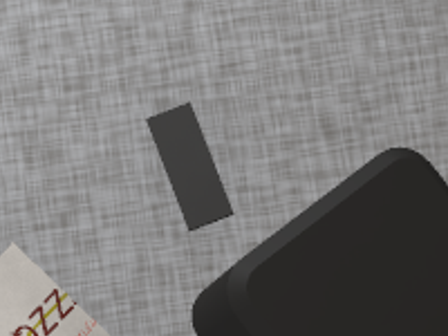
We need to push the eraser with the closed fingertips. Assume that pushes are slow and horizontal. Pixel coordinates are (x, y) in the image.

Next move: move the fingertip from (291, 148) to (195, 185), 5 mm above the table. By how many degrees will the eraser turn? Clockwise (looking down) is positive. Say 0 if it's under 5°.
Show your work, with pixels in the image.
In the image, it goes mostly left.
The center of mass is at (190, 167).
The push's line passes below the center of mass.
Pushing left, below the center of mass, turns it clockwise.
Answer: 38
